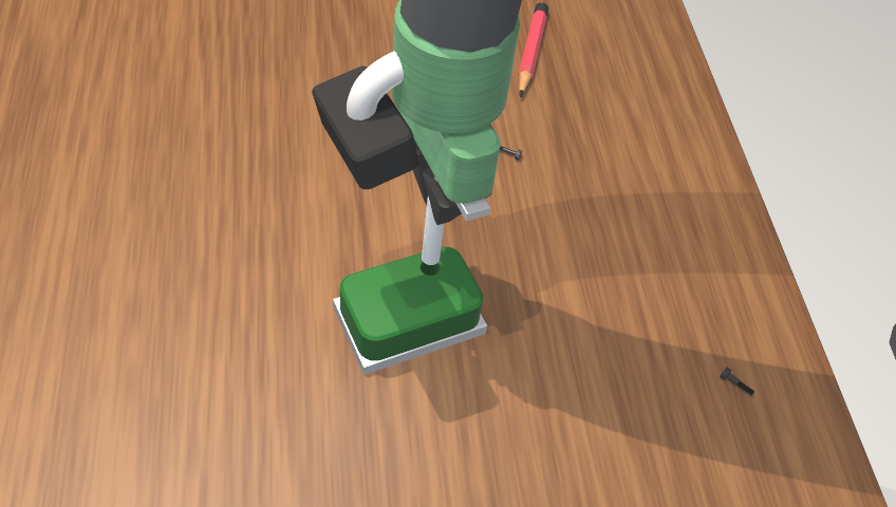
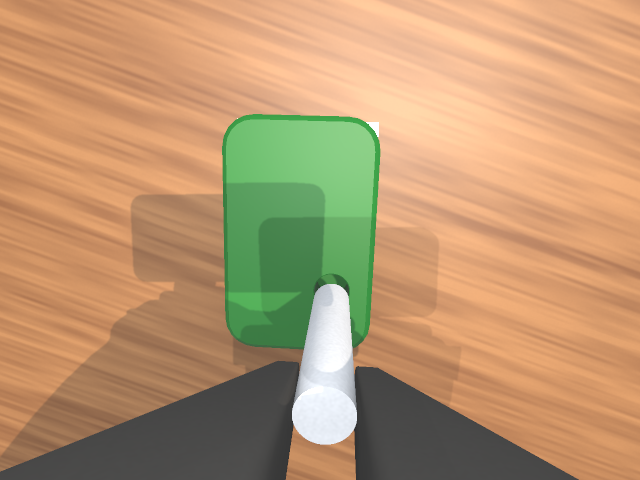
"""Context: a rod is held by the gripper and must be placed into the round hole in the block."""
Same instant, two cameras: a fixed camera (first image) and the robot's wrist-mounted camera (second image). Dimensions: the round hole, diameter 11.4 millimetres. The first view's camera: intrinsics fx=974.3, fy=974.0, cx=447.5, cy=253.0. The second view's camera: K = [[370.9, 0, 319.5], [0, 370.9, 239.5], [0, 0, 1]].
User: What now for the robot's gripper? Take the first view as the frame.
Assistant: It's lined up and straight, so slide it straight in.
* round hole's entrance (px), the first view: [430, 267]
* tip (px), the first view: [430, 257]
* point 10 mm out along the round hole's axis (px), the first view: [431, 257]
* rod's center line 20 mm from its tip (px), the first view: [433, 236]
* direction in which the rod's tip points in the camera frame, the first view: [-0.08, 0.61, 0.79]
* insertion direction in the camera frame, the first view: [-0.08, 0.61, 0.79]
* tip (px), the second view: [331, 300]
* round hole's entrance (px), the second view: [331, 291]
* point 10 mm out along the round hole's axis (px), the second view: [330, 302]
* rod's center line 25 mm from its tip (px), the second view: [329, 338]
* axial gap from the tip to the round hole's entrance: 9.3 mm
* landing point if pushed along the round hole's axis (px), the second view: [331, 290]
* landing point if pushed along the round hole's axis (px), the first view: [429, 267]

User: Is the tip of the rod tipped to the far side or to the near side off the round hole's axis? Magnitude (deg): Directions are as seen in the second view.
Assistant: 0°
